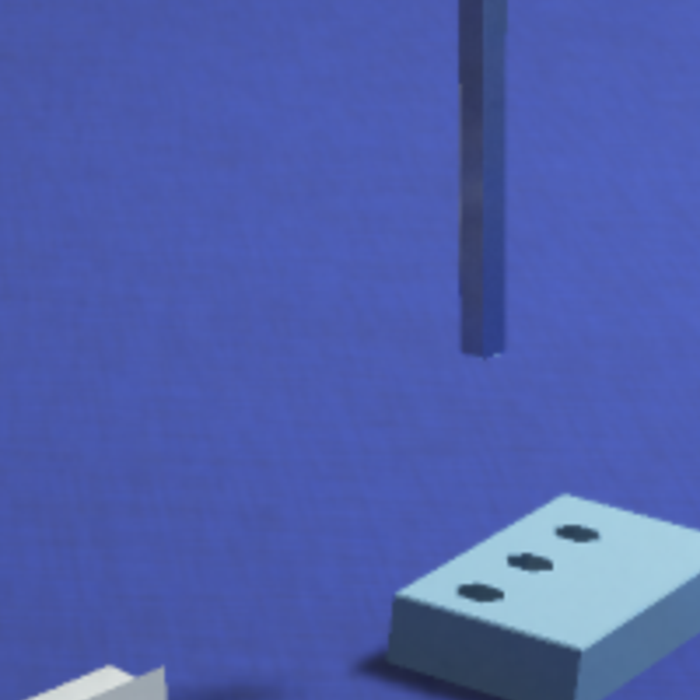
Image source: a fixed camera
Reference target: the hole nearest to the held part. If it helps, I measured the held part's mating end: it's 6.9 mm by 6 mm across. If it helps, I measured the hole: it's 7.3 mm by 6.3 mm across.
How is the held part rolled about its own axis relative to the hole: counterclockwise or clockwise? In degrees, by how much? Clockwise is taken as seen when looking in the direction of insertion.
Can't tell exactly from this view: somewhere between 5.0° clockwise and 26.0° counterclockwise. A closer look or another angle would help.
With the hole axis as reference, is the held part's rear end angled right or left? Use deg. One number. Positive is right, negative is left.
-5.8
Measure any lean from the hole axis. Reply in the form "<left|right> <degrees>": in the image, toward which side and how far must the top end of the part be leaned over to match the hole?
right 5.8
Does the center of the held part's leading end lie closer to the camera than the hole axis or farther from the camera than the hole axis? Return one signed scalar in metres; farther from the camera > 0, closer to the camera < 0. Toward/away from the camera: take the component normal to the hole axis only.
0.0016
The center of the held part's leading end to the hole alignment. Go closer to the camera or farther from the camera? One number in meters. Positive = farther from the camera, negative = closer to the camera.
-0.0016
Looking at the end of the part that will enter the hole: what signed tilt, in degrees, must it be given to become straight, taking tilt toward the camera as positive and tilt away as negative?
7.2°
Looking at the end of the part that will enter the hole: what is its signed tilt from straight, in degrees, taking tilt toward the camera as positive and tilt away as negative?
-7.2°
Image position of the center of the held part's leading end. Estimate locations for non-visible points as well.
[482, 349]
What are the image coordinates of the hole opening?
[480, 592]
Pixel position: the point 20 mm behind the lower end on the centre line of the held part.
[482, 212]
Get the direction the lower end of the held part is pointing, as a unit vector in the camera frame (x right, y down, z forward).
[0.09, 0.89, 0.44]
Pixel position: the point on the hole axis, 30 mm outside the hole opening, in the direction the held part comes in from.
[504, 387]
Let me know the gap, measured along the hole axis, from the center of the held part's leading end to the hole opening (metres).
0.0346
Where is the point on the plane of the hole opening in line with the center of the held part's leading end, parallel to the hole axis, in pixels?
[455, 585]
